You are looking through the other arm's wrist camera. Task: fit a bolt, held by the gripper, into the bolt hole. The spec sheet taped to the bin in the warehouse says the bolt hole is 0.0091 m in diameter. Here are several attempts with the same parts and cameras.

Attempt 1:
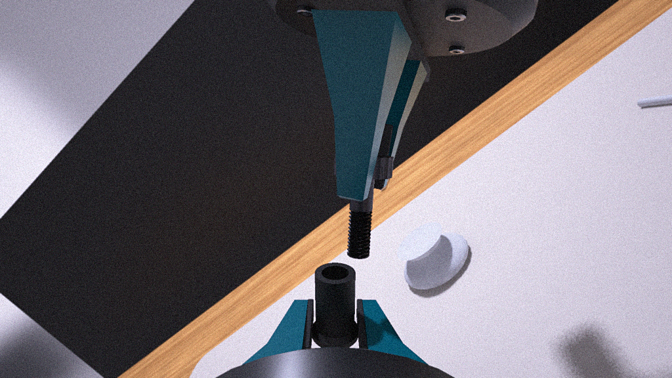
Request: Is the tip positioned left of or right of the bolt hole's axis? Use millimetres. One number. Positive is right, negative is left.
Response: 8
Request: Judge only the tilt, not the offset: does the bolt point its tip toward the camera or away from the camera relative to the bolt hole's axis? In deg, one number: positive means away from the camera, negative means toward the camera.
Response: -7
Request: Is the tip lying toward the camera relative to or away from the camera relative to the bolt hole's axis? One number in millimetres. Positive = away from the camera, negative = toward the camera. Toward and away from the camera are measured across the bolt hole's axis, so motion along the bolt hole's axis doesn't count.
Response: 5

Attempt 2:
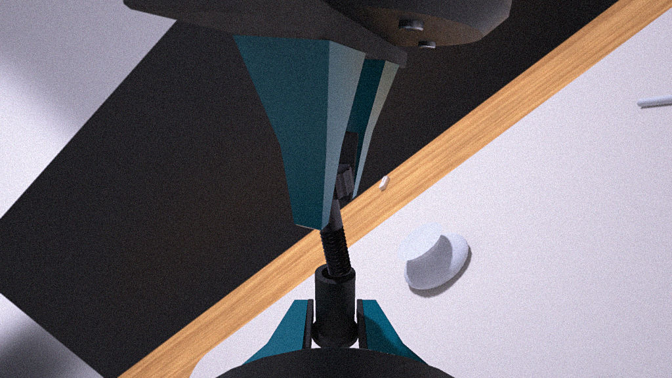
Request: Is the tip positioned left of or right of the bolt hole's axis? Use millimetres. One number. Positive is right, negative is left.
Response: 2
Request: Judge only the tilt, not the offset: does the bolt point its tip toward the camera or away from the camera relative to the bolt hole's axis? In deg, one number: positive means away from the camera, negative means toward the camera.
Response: 1
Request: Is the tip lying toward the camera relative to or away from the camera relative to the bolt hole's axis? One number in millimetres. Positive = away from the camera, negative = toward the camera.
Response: -1

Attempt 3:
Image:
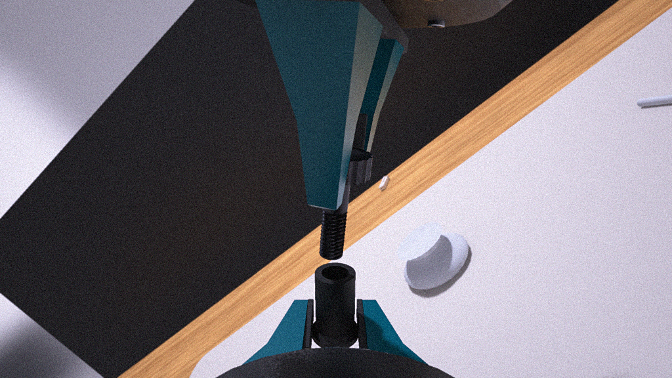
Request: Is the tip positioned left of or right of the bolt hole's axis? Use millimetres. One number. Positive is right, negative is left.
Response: -1
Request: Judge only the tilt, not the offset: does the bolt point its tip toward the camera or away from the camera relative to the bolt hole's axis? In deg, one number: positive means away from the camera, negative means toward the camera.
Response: 4
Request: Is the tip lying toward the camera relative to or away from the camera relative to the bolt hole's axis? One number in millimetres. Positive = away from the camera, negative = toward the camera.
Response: 0

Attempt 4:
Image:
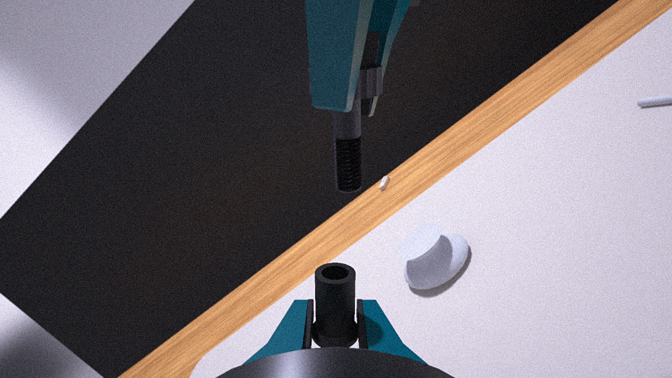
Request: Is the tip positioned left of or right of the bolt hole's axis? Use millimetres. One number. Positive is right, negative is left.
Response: 4
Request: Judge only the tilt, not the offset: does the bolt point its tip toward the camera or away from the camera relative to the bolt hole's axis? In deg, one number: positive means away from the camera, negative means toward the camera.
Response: 9
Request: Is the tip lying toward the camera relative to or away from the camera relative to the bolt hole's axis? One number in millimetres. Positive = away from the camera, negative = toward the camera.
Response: -2

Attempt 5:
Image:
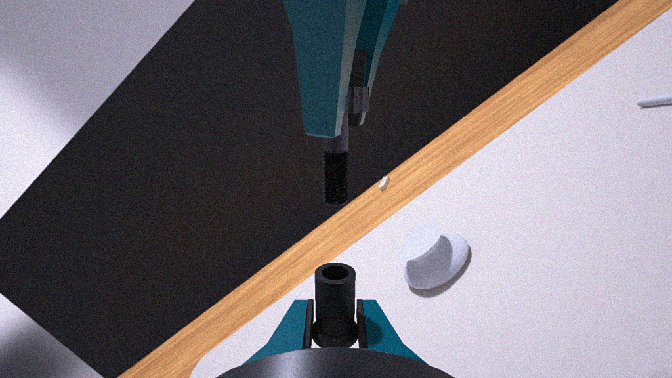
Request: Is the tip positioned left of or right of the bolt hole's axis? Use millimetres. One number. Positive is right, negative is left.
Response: 0
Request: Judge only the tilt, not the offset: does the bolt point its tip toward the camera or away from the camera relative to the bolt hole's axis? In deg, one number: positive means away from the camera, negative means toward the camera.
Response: 0
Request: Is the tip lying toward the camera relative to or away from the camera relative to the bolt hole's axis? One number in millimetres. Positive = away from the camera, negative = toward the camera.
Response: 0

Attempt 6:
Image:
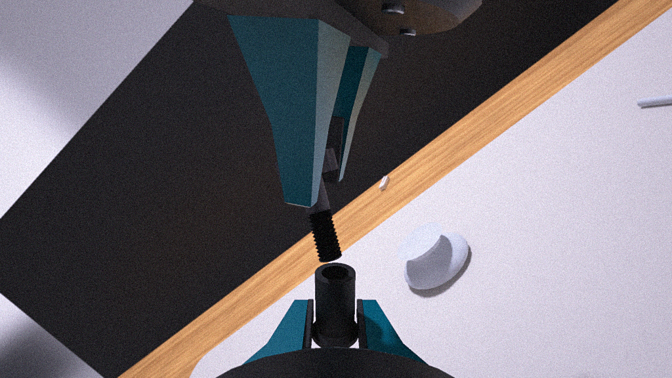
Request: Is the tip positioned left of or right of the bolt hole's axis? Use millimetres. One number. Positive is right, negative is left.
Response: -1
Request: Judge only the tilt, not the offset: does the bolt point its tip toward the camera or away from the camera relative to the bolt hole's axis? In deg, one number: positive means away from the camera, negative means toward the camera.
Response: -13
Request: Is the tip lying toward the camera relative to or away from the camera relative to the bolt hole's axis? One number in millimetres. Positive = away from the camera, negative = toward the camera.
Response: -1
